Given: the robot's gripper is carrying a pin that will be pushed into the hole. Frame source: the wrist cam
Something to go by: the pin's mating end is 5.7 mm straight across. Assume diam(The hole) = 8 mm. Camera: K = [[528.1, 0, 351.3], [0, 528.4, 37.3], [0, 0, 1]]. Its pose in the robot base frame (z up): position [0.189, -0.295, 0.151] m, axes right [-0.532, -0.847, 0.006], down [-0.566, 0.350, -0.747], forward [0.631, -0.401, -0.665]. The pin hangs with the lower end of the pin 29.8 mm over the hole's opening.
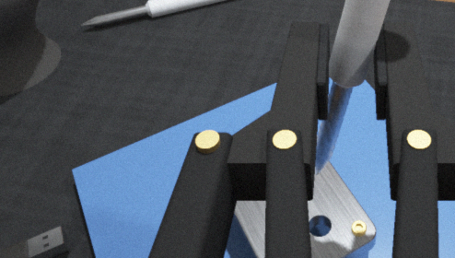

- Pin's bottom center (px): (316, 174)
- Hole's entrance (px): (319, 225)
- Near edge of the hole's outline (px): (320, 236)
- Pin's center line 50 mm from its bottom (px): (357, 36)
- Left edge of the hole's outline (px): (308, 226)
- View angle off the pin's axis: 44.0°
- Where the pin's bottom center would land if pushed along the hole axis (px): (319, 225)

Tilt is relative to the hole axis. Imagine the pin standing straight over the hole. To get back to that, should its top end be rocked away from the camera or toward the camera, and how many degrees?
Toward the camera, 8.0 degrees.

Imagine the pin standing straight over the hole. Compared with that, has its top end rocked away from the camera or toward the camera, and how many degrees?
Away from the camera, 8.0 degrees.

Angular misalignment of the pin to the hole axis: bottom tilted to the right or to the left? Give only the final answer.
Left

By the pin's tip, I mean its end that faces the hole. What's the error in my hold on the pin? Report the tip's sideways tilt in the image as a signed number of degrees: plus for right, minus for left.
-14.4°

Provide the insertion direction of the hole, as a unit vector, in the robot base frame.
[0.00, 0.00, -1.00]

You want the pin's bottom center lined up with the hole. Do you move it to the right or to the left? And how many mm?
0.0 mm

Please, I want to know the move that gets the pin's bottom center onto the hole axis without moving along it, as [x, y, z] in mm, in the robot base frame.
[-0.2, 0.1, 0.0]

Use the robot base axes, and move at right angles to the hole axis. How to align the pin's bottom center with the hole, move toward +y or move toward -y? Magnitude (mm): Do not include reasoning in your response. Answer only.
+y, 0.1 mm
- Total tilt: 16.4°
